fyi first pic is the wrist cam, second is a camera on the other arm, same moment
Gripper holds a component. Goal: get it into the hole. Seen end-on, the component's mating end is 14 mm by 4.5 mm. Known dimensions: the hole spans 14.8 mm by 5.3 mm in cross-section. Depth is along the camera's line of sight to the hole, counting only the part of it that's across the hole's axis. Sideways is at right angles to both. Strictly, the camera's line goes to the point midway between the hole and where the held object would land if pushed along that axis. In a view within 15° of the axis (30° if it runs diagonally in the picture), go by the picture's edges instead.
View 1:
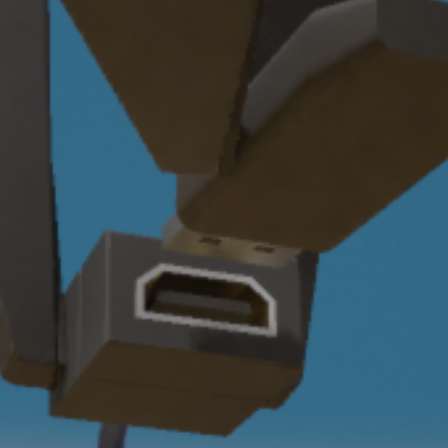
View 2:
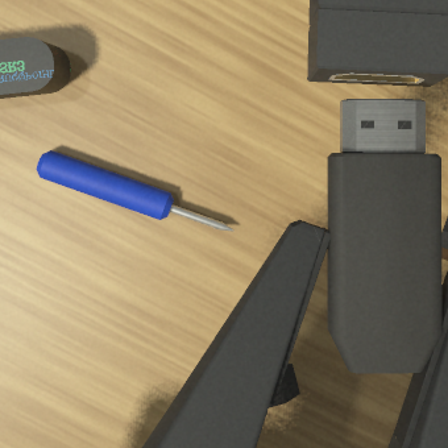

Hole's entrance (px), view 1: [206, 298]
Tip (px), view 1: [221, 240]
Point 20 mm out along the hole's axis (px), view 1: [280, 214]
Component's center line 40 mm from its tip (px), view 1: [415, 58]
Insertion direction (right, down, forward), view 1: [-0.29, 0.35, 0.89]
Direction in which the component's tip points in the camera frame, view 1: [-0.32, 0.28, 0.90]
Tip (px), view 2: [383, 99]
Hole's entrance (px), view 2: [377, 78]
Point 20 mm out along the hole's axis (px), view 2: [375, 192]
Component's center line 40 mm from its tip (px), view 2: [383, 341]
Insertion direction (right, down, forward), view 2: [0.04, -0.99, 0.11]
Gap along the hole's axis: 4.5 mm
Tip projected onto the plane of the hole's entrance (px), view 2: [383, 73]
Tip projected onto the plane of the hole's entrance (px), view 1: [206, 258]
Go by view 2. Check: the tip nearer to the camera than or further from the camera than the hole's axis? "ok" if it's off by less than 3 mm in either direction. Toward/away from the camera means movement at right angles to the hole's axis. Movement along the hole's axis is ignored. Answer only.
Nearer
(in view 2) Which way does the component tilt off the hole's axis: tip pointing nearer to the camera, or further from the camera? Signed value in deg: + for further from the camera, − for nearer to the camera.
-4.4
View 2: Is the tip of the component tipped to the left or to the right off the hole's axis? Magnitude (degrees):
Left, 1.0°
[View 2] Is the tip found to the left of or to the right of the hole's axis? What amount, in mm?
Right, 1.1 mm
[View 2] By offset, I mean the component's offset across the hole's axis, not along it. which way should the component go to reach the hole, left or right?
left
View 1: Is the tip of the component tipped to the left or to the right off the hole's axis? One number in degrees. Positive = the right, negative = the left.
-3.9
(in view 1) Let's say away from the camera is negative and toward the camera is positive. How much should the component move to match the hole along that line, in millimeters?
+4.0 mm
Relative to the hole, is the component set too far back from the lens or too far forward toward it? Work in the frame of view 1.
Too far back from the lens, 4.0 mm.
